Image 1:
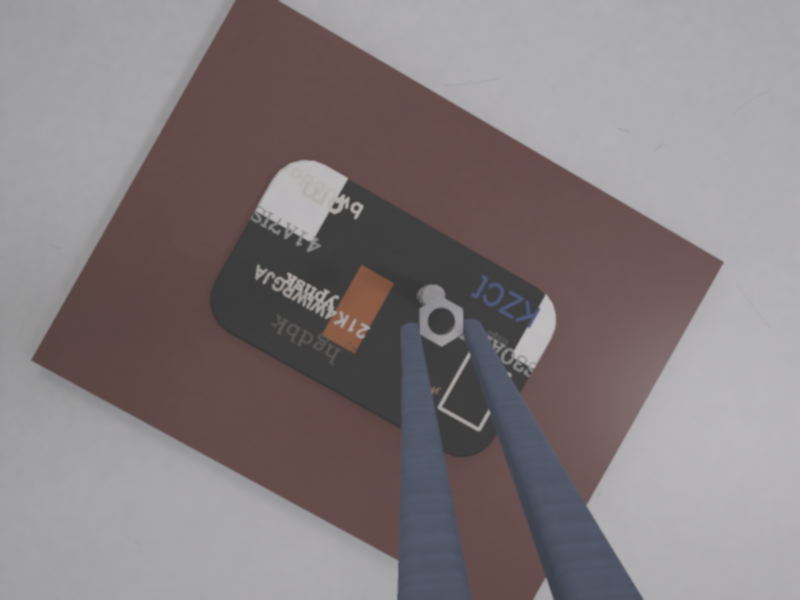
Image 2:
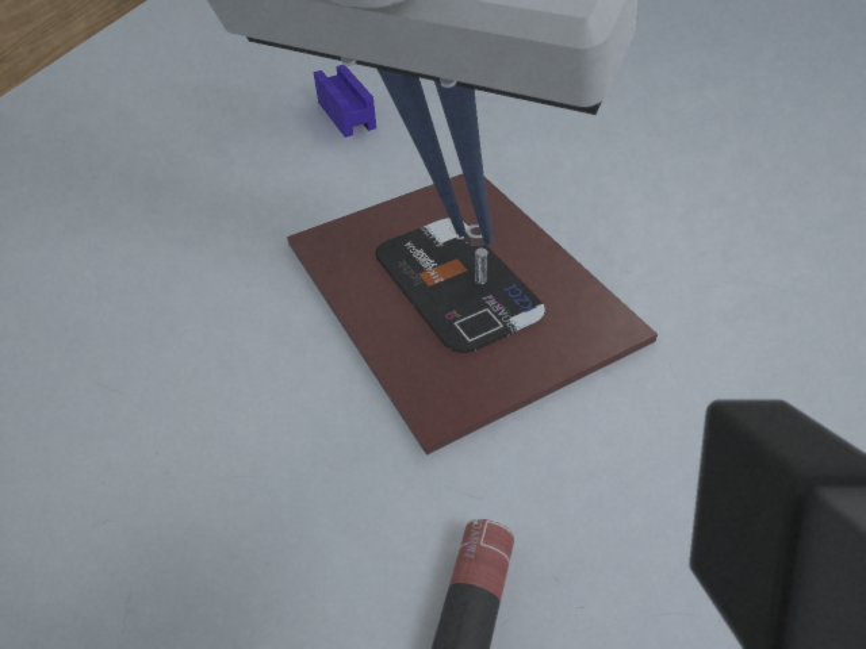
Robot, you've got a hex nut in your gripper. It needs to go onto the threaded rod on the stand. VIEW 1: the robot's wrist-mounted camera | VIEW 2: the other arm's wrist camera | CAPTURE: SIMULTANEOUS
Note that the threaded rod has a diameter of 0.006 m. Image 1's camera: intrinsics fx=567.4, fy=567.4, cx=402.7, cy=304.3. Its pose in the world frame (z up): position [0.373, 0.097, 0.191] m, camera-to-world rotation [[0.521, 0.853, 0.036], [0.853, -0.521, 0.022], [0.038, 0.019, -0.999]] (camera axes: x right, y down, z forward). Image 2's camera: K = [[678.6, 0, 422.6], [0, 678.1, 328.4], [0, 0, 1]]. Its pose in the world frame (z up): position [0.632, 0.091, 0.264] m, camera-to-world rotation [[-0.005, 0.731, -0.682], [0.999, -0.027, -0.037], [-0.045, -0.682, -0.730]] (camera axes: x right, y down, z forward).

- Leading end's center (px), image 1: [438, 321]
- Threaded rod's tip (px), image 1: [433, 296]
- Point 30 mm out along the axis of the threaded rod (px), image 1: [447, 296]
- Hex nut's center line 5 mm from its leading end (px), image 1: [441, 321]
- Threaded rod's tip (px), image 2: [481, 251]
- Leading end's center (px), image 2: [476, 240]
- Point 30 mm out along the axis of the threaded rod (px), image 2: [482, 201]
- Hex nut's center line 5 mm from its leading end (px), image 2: [476, 231]
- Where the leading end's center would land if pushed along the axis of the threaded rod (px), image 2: [475, 258]
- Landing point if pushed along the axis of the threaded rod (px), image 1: [433, 319]
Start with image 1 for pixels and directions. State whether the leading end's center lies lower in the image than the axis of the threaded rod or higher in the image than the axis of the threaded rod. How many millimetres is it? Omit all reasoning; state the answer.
Lower, 6 mm
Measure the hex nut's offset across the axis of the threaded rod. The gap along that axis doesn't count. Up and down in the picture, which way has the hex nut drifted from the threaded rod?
Down
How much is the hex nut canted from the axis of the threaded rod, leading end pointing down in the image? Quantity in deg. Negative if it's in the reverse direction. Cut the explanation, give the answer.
3
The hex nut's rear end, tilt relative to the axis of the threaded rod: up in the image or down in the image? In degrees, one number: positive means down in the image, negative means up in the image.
-3
